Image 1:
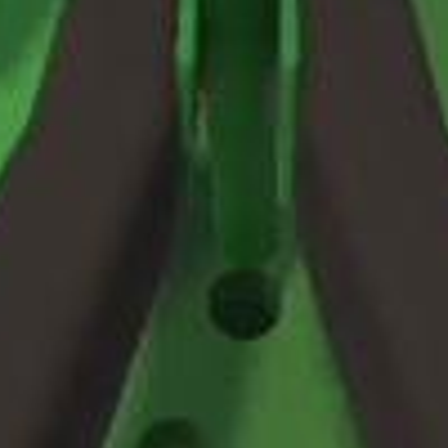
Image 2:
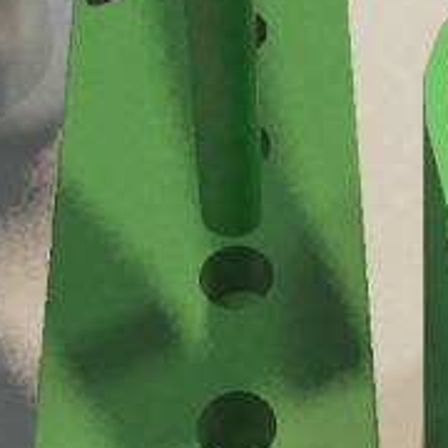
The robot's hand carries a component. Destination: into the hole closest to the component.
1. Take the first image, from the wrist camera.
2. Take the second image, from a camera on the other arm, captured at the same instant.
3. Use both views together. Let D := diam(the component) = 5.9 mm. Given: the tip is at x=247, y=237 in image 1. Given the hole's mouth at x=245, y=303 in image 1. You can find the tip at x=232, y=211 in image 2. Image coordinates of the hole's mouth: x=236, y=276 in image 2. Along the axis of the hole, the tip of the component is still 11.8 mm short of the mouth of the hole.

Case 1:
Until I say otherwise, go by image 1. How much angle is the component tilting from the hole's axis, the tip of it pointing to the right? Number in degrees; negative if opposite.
2
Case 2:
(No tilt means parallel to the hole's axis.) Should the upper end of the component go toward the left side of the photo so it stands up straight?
No
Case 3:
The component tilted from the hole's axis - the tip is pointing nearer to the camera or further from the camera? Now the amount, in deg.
0°
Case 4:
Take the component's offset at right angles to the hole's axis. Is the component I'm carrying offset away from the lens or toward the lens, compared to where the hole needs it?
It's offset away from the lens.
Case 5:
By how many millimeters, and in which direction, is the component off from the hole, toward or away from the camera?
1.3 mm away from the camera
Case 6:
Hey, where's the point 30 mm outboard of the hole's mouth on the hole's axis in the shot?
x=248, y=160
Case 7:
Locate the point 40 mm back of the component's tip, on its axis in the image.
x=238, y=13
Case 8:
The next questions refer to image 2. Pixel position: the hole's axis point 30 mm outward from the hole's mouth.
x=213, y=69
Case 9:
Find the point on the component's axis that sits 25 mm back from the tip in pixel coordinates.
x=219, y=21
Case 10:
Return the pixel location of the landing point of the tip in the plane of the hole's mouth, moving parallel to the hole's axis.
x=240, y=287
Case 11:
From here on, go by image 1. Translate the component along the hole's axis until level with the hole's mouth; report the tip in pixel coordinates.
x=246, y=289
